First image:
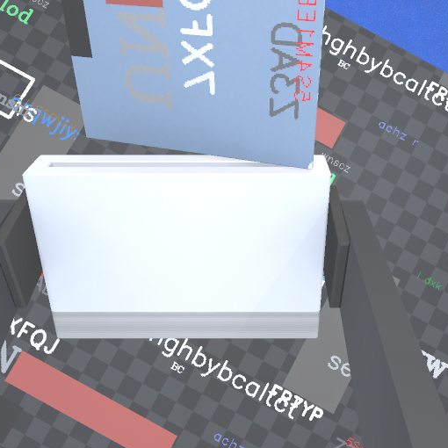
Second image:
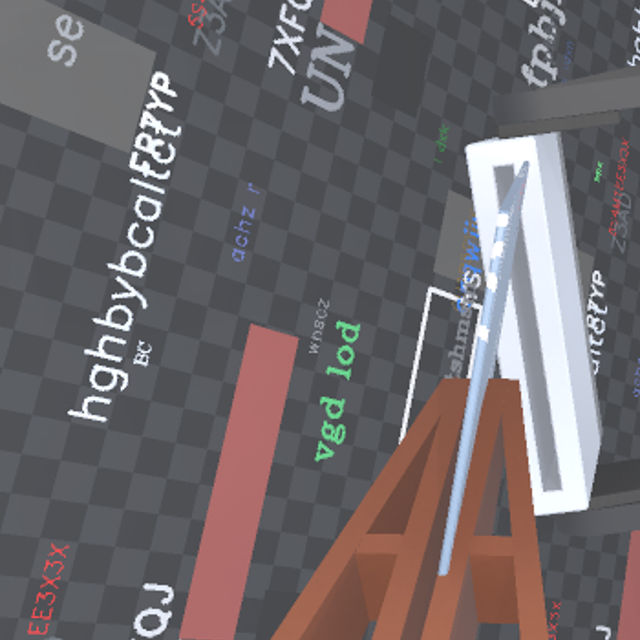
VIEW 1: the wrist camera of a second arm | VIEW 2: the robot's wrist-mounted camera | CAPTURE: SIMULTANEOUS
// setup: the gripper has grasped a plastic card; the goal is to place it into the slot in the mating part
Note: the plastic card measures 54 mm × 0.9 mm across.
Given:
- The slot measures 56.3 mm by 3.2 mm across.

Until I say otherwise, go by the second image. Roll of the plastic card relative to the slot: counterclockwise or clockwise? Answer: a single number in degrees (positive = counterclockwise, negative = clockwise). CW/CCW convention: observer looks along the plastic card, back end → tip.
-18
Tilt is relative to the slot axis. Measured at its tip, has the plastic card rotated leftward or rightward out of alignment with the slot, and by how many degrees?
Leftward, 6°
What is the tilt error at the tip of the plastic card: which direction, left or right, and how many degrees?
Left, 6°
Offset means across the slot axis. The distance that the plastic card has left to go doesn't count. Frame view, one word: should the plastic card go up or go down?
down
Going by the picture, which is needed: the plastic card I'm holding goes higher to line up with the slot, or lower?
lower
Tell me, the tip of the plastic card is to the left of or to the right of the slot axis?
Left
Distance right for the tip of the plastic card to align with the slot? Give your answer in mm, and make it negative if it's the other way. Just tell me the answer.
4.5
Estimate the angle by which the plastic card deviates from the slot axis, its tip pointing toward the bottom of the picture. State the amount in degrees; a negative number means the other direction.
0
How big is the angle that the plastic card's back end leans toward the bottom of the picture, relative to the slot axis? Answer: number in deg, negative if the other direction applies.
0
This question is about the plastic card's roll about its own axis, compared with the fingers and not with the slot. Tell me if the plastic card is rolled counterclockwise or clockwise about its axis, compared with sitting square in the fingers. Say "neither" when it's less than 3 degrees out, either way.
Clockwise
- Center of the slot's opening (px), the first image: (179, 163)
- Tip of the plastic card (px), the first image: (193, 152)
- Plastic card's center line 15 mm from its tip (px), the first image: (189, 86)
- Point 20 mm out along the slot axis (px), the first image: (173, 69)
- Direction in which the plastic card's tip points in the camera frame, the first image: [0.00, 0.82, 0.57]
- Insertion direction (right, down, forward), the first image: [0.00, 0.87, 0.49]
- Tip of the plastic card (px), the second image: (499, 320)
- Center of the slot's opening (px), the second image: (528, 332)
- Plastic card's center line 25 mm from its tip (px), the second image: (491, 353)
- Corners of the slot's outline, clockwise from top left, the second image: (493, 167), (512, 164), (561, 490), (542, 492)
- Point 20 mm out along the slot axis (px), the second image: (512, 360)
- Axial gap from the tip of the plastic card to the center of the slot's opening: 1.1 mm
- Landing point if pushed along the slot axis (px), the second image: (500, 319)
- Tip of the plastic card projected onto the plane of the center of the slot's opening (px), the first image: (193, 156)
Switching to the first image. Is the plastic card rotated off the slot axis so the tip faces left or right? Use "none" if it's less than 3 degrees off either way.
none
